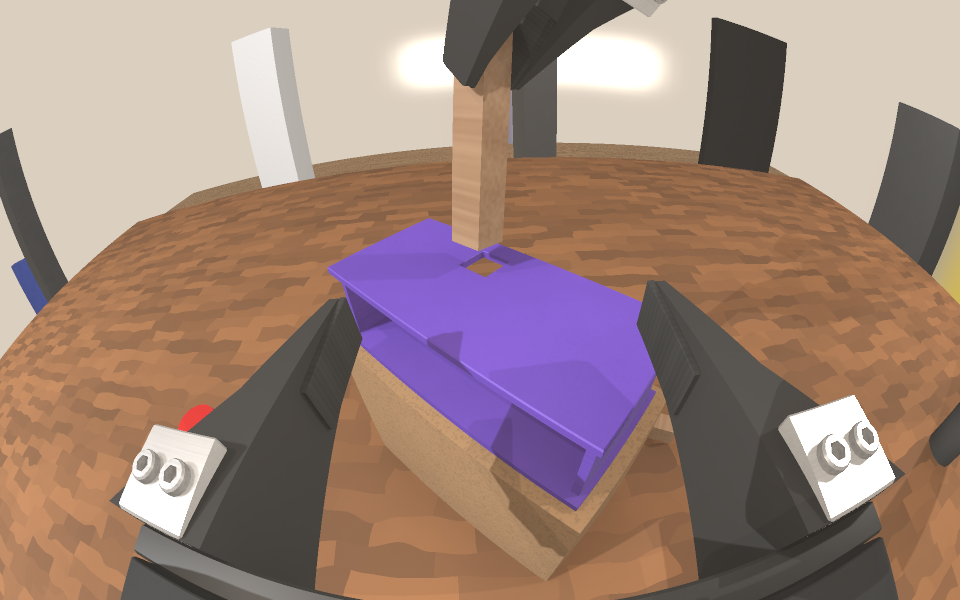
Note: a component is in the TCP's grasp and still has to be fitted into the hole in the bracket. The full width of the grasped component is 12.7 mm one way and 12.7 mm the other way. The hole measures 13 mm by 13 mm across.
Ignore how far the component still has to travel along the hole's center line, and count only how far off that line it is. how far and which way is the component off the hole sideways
2 mm left

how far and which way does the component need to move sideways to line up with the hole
2 mm right

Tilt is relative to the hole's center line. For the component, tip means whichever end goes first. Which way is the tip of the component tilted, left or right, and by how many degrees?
Left, 4.9 degrees

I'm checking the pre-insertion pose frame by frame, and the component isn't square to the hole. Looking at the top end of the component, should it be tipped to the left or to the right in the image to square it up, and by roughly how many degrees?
To the left, about 4.9°

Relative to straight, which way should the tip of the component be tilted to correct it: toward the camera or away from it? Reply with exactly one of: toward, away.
away

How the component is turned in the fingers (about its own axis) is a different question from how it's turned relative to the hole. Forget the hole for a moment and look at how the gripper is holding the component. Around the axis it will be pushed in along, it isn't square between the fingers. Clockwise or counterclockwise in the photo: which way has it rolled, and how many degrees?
counterclockwise, 6.5 degrees

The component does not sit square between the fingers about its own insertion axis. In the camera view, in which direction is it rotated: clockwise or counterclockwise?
Counterclockwise

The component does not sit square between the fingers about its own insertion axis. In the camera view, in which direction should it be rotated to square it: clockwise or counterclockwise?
Clockwise
